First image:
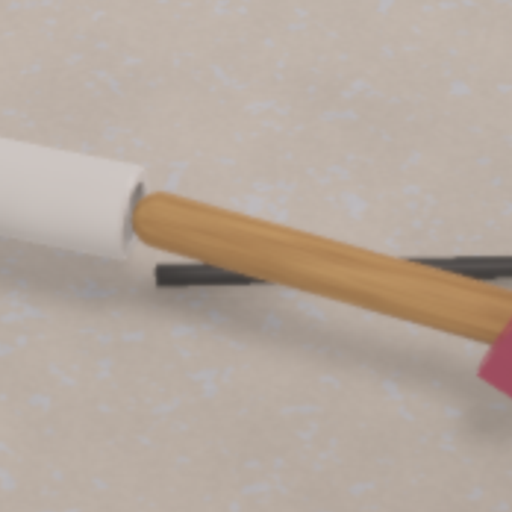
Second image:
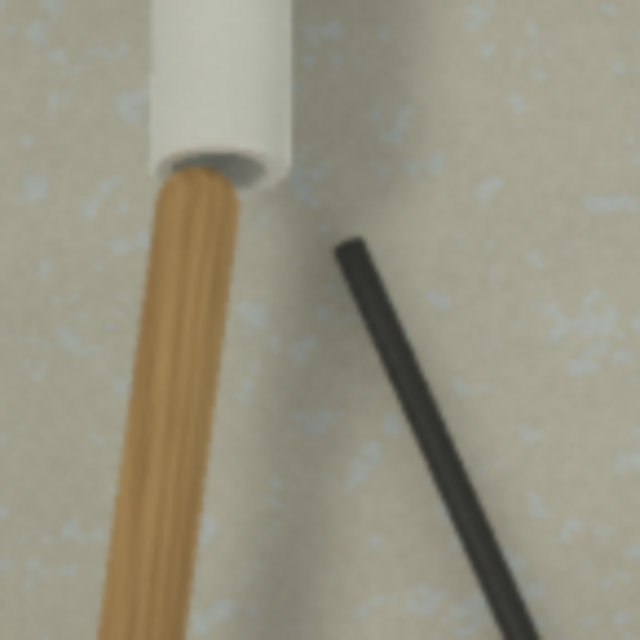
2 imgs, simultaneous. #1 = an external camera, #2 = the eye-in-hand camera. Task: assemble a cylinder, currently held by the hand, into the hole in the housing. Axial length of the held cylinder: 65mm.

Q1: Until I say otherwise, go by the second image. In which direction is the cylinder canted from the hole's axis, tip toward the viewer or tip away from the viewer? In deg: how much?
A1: toward, 1 degree

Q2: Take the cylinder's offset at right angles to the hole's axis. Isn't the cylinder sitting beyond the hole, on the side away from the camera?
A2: No

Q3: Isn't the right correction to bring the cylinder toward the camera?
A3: No

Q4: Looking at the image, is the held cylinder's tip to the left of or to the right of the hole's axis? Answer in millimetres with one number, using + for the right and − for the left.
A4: -1.0

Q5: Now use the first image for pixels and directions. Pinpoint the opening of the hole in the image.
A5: (135, 213)

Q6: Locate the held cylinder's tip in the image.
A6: (134, 212)

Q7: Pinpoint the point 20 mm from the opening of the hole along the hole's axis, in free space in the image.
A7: (352, 258)

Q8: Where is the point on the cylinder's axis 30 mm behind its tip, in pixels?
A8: (452, 303)

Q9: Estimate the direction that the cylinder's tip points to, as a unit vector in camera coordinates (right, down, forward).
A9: [-0.92, -0.24, 0.32]

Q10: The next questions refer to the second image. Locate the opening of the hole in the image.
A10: (219, 172)

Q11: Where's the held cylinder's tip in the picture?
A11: (202, 170)

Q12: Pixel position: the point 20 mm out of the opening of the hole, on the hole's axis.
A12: (213, 486)

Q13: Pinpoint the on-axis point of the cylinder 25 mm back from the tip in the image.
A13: (150, 566)

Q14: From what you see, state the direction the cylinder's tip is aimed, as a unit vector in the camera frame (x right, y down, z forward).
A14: [0.13, -0.96, 0.26]

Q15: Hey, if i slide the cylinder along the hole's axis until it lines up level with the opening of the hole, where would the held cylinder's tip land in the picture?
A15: (202, 167)

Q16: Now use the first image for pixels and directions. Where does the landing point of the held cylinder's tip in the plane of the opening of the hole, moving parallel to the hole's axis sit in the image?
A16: (132, 212)

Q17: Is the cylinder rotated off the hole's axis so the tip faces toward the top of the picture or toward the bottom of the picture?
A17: up
